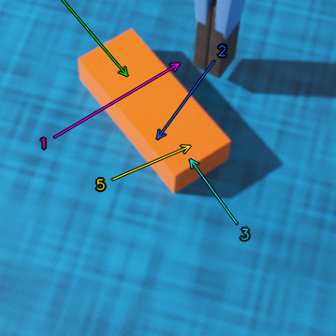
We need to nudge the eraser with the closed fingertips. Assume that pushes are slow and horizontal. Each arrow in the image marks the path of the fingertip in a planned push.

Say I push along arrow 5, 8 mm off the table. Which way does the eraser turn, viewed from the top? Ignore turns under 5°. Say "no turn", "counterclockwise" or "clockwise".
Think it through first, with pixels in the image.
The push goes from (112, 179) to (189, 146).
In the image, it goes mostly right.
The center of mass is at (152, 108).
The push's line passes below the center of mass.
Pushing right, below the center of mass, turns it counterclockwise.
Answer: counterclockwise
